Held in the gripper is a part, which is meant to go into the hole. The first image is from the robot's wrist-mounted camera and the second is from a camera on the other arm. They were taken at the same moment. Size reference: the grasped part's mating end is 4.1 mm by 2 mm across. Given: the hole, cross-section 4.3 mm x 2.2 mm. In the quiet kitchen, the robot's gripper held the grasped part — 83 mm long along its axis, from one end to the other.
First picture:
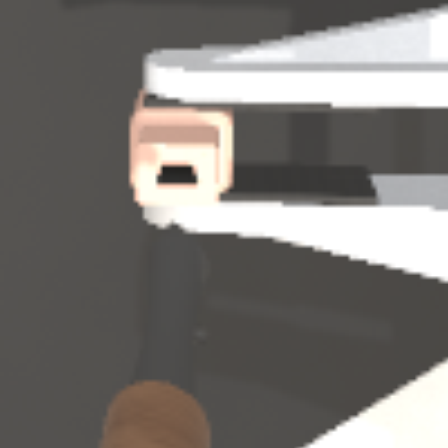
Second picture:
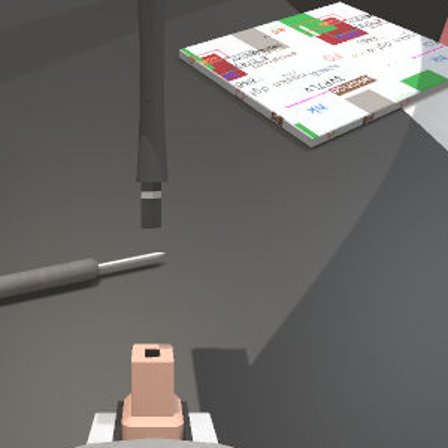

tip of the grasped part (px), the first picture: [181, 237]
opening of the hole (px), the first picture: [177, 175]
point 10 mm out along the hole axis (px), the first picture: [173, 202]
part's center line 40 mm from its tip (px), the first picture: [159, 417]
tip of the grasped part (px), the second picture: [152, 227]
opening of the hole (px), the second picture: [152, 352]
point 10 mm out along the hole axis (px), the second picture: [152, 292]
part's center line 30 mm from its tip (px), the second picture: [151, 48]
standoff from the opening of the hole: 21 mm
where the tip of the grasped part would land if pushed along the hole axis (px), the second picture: [152, 355]
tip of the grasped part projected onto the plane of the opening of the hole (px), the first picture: [189, 175]
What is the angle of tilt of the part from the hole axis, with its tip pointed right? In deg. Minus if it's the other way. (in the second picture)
0
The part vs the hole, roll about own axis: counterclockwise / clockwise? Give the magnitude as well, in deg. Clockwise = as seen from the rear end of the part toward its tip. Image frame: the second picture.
Hard to tell from this view: somewhere between 48° clockwise and 20° clockwise. A closer look or another angle would help.
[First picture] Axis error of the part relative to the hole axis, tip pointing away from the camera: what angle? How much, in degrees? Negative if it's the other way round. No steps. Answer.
0
